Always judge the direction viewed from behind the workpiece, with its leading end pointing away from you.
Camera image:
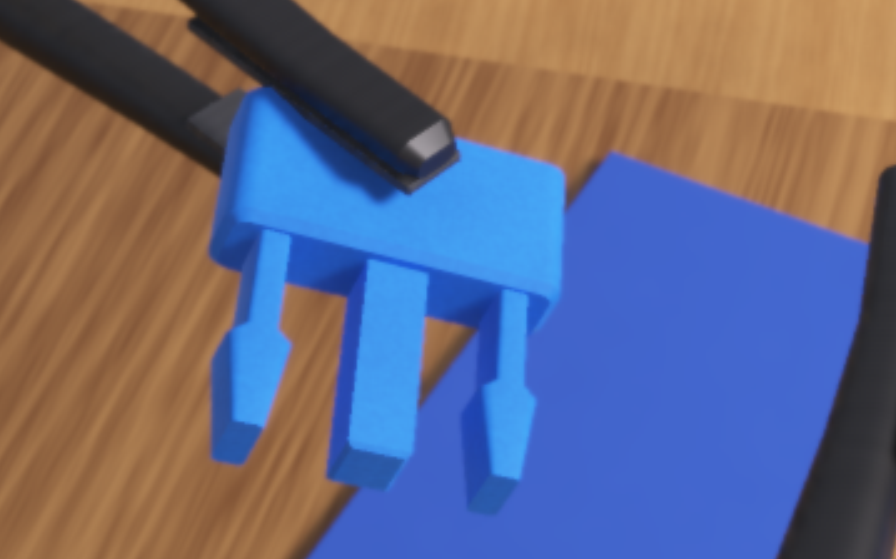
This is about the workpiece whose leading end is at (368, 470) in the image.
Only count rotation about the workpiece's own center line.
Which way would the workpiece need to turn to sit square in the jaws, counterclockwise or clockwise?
Clockwise
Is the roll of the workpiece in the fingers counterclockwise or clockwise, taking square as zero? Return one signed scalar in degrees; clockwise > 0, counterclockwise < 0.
-15
